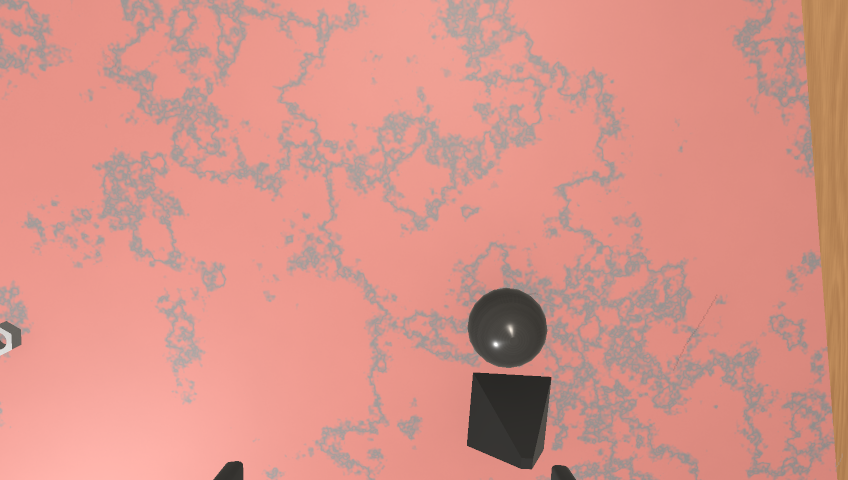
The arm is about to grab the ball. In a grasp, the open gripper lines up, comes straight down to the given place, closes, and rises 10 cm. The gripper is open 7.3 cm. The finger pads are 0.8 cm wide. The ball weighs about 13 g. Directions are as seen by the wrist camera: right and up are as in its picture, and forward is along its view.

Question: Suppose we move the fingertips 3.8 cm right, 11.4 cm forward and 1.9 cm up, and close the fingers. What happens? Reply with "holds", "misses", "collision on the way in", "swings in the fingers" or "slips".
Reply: holds

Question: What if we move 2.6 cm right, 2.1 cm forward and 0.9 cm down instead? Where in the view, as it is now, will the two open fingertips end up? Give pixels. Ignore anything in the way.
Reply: [363, 474] and [628, 477]

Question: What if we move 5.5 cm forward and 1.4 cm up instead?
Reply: [295, 364] and [514, 367]

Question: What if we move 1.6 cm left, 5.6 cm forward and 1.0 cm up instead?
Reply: [248, 375] and [467, 379]

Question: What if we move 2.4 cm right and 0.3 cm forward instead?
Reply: [345, 468] and [645, 471]

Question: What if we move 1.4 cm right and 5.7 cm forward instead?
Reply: [339, 405] and [556, 407]

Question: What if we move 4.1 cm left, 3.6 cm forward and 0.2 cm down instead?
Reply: [141, 433] and [387, 436]
